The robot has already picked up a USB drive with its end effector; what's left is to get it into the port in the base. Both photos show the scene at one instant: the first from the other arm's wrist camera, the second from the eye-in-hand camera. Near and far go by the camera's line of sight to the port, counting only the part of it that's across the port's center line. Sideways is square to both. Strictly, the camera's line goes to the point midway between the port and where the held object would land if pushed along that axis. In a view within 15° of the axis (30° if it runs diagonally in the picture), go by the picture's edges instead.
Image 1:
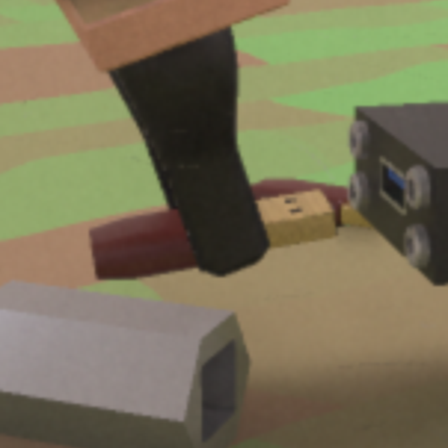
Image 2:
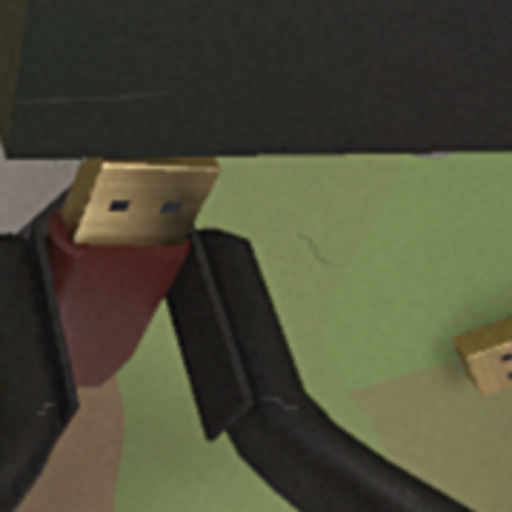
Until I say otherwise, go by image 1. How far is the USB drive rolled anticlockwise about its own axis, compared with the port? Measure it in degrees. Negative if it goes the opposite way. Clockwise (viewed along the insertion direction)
-1
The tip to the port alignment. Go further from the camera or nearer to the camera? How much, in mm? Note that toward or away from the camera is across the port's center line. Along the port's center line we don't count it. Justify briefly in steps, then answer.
Image 1: tip at (329, 212), port at (392, 185)
Image 2: tip at (156, 150), port at (230, 97)
Let g be the gap along the axis, d the offset away from image 1's camera, and s the offset downward in image 1
s ≈ 3.6 mm
In image 1 it looks 10.6 mm out along the axis: 0.95 g + 0.3 d = 10.6
In image 2 it looks -5.1 mm across the axis (right is positive): -0.98 d - 0.21 s = -5.1
Solving: g = 9.8 mm, d = 4.4 mm
Answer: Nearer, 4.4 mm
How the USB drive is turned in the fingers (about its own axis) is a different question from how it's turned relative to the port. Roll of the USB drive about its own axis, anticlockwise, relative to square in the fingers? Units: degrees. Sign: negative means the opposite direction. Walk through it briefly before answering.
Across its tip, its midline runs from (327, 199) to (330, 225)
Square in the fingers, that would run from (327, 199) to (330, 225)
So it's rolled about 0°
Answer: 0
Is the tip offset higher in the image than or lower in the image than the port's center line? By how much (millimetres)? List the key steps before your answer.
Tip at (329, 212), port at (392, 185)
Gap along the axis ≈ 9.7 mm
Pushed straight in, it lands at (386, 208)
Its miss has a component of 22.4 px toward the bottom of the picture
Scale that way ≈ 6.17 px/mm
Offset = 22.4 / 6.17 = 3.6 mm
Answer: Lower, 3.6 mm
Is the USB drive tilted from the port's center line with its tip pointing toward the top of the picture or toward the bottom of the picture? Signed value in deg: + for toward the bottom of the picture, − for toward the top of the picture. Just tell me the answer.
-6
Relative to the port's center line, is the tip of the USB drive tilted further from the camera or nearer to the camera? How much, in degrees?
Nearer, 7 deg
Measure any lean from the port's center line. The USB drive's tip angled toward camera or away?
toward
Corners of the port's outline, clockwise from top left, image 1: (381, 161), (405, 180), (404, 210), (381, 189)
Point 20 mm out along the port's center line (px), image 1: (271, 194)
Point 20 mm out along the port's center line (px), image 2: (183, 261)
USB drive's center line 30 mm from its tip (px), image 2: (76, 327)
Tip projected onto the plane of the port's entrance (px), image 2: (175, 68)
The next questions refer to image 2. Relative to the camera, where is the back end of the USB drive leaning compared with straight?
Away from the camera
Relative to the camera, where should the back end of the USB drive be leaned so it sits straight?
Toward the camera
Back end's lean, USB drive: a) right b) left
b
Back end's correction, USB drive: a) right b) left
a
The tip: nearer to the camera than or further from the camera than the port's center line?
Further
